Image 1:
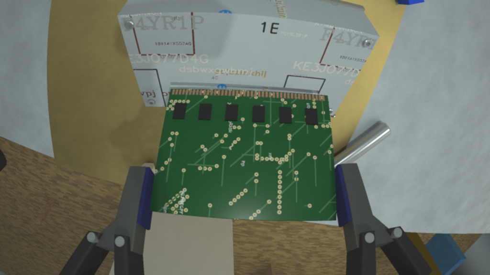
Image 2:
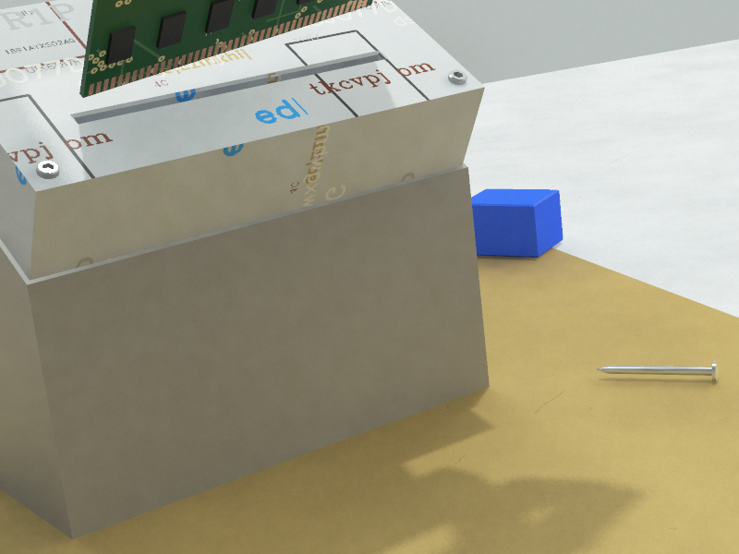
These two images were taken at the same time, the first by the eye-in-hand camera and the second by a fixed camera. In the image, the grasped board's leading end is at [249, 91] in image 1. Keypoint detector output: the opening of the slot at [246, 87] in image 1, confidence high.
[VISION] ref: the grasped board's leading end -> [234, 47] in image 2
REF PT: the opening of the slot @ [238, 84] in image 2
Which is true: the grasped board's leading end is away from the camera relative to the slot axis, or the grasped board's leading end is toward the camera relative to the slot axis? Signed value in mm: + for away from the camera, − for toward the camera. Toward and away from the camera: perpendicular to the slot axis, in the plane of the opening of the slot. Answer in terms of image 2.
4.9
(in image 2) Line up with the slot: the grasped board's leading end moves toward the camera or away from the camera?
Toward
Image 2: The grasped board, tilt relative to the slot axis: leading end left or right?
Left
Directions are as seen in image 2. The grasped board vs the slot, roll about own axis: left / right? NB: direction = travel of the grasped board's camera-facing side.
Right
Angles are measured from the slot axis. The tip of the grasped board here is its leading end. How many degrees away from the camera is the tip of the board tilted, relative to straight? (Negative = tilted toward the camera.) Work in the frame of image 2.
9°
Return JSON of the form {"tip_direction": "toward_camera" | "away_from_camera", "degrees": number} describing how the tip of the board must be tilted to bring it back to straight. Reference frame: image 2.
{"tip_direction": "toward_camera", "degrees": 9}
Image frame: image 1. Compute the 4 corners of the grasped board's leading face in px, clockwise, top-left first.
[174, 88], [324, 94], [323, 96], [175, 90]
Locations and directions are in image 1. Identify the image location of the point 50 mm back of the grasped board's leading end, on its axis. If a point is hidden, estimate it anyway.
[244, 181]
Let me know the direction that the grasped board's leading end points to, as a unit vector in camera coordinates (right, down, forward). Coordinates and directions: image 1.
[0.05, -0.92, 0.38]
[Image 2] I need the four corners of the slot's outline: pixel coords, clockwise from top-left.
[77, 114], [375, 52], [381, 58], [82, 121]
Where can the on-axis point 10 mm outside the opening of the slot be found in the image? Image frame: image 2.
[243, 51]
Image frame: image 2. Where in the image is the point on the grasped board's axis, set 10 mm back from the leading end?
[241, 17]
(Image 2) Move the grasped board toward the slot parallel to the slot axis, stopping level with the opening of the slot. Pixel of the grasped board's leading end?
[230, 72]
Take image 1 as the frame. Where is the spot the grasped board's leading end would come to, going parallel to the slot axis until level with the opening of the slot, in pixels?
[248, 81]
